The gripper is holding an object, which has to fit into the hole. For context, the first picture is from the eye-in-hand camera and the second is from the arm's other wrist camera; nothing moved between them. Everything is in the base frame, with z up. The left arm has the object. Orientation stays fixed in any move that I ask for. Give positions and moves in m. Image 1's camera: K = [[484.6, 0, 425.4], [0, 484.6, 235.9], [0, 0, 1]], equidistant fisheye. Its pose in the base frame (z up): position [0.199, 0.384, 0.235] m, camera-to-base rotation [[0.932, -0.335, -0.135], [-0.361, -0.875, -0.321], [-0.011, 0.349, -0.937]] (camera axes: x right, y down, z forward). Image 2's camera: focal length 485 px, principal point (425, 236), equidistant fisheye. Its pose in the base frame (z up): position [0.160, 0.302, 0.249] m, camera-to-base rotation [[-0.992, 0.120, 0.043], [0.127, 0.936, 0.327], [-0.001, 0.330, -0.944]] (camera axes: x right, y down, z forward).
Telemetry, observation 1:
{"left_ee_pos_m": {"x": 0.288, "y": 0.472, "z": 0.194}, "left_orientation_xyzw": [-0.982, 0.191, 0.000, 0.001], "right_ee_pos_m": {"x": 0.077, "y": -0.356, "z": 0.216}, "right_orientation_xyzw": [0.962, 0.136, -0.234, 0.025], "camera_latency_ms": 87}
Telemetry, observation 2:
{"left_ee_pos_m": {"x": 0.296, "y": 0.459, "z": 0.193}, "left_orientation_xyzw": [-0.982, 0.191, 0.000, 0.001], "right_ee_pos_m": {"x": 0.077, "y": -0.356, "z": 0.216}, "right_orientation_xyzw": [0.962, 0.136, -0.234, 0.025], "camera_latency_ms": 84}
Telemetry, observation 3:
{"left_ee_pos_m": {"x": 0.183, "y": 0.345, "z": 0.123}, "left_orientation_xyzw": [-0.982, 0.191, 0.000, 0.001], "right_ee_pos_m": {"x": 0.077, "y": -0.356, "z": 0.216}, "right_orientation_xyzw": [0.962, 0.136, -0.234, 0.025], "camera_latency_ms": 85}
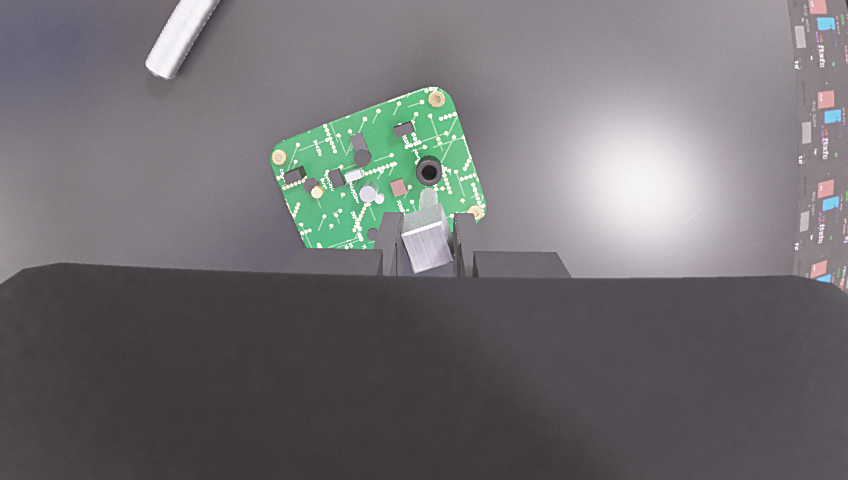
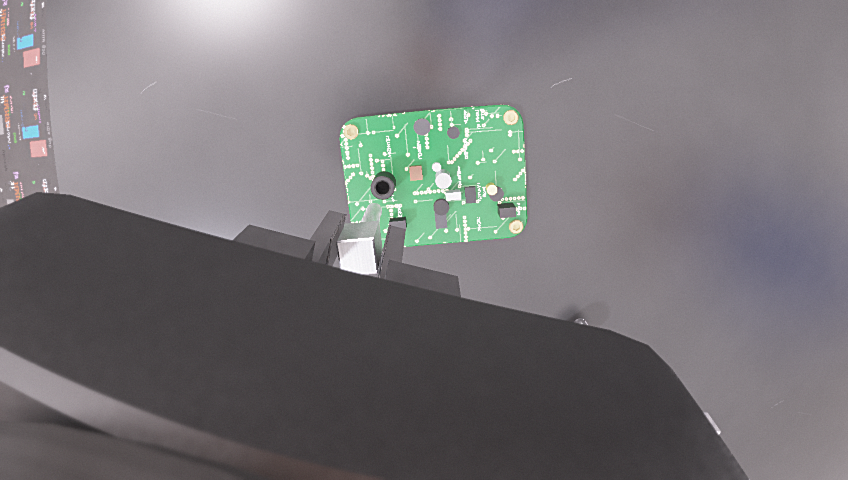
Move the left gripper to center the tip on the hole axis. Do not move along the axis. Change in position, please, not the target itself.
{"x": 0.000, "y": 0.000, "z": 0.000}
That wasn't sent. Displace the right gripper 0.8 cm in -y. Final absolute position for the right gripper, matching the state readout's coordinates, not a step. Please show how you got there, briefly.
Now at {"x": 0.077, "y": -0.356, "z": 0.216}
Move by {"x": 0.000, "y": -0.008, "z": 0.000}
x: 0.077 + 0.000 = 0.077
y: -0.356 - 0.008 = -0.364
z: 0.216 + 0.000 = 0.216
Answer: {"x": 0.077, "y": -0.364, "z": 0.216}
